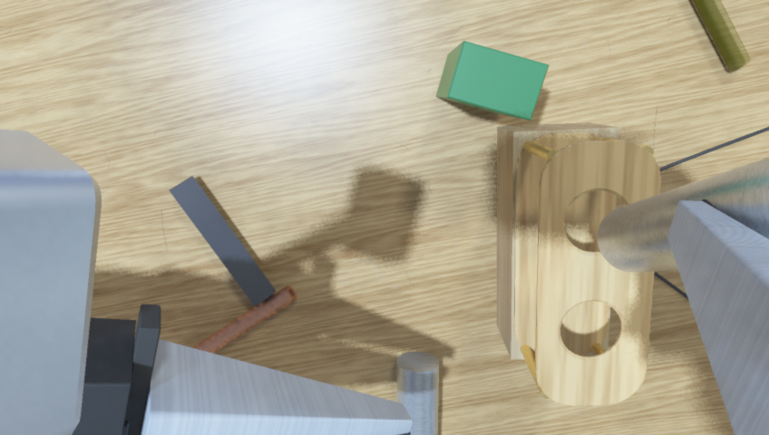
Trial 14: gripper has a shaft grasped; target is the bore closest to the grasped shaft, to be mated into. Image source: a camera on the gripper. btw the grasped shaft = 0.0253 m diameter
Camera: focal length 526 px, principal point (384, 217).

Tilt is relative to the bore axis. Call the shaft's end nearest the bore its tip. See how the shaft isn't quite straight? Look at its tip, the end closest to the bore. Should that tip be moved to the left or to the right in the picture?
Right
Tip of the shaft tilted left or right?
Left
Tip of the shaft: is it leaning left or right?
Left.
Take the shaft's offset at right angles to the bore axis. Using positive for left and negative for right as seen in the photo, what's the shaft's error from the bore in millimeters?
-7.5 mm
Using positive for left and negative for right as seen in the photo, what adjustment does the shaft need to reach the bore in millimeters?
+7.5 mm
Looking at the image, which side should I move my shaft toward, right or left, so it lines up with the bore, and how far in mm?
Left, 7.5 mm
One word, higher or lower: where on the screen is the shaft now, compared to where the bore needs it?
lower
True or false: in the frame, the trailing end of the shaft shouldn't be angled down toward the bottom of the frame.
False
